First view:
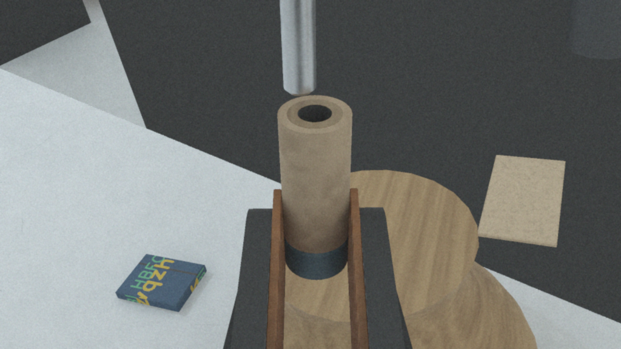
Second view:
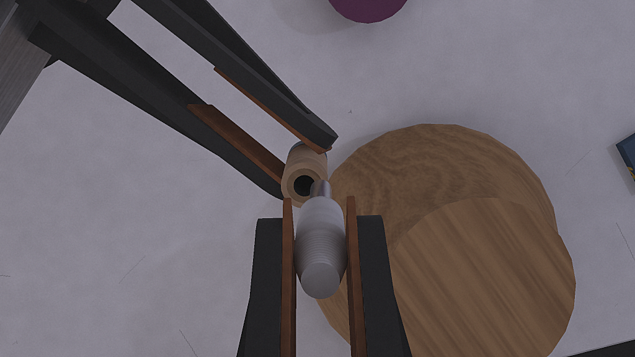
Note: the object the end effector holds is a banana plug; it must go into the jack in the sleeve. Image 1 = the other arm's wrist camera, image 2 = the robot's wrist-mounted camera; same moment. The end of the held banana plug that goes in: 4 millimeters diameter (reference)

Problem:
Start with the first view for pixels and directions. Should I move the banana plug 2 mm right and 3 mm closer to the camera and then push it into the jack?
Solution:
Yes. It's already straight, so go ahead.
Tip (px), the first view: (300, 90)
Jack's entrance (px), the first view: (314, 113)
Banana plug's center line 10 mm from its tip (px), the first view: (297, 12)
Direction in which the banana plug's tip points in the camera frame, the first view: [0.01, 0.80, 0.60]
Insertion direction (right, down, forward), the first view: [0.01, 0.80, 0.60]
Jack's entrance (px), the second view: (304, 185)
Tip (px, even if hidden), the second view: (320, 189)
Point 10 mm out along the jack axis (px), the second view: (302, 200)
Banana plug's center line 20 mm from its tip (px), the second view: (320, 221)
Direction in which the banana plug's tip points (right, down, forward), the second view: [0.01, -0.24, 0.97]
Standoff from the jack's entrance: 2 mm
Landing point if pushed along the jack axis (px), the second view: (320, 186)
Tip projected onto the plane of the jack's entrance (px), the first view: (300, 103)
